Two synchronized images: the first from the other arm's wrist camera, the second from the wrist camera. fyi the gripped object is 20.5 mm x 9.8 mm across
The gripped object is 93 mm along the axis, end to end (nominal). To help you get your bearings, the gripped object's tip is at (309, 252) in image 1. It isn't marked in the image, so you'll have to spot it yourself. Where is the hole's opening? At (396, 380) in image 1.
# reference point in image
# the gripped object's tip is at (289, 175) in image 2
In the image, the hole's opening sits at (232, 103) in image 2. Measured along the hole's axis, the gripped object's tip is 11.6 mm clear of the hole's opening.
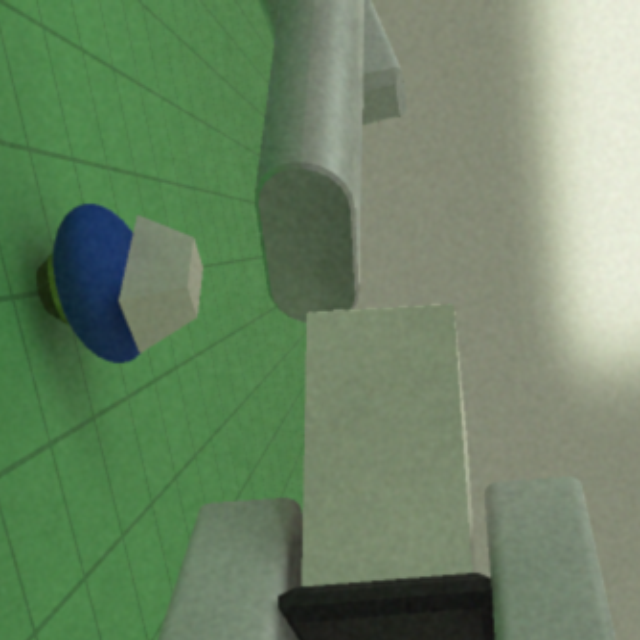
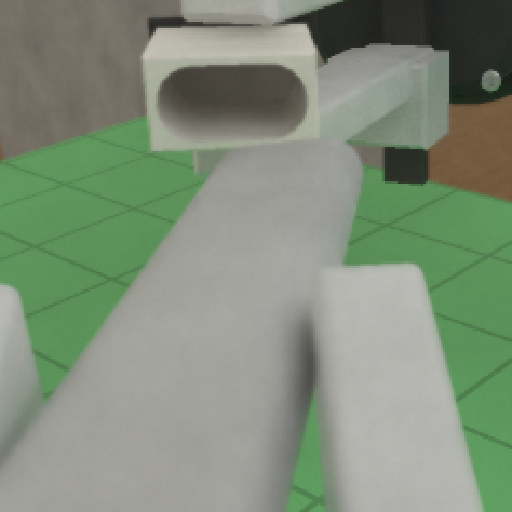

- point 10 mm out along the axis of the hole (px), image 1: (393, 305)
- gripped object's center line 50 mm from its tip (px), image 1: (325, 17)
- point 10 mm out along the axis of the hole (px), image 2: (231, 118)
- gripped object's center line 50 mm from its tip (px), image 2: (219, 325)
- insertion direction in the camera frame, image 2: [-0.10, -0.38, 0.92]
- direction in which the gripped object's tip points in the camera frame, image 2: [0.07, -0.39, 0.92]
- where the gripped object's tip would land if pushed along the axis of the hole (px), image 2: (286, 154)
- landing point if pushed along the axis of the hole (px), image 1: (307, 342)

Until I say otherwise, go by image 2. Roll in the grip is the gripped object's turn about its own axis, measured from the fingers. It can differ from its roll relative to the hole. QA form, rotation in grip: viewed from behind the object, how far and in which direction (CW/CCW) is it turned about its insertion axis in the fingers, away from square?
6° CCW

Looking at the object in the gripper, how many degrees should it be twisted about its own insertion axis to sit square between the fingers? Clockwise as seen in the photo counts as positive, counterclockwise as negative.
6°

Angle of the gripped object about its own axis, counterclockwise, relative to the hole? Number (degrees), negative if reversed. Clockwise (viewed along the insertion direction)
6

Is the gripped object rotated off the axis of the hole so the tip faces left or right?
right

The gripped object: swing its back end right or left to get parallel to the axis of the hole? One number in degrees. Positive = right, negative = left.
10

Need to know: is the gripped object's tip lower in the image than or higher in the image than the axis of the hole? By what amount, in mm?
lower, 7.7 mm

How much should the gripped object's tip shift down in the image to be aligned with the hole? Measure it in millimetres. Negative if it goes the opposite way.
-7.7

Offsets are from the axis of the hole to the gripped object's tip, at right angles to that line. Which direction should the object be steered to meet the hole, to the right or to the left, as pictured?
It should be steered to the left.

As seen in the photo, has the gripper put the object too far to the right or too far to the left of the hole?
It has put it too far to the right.
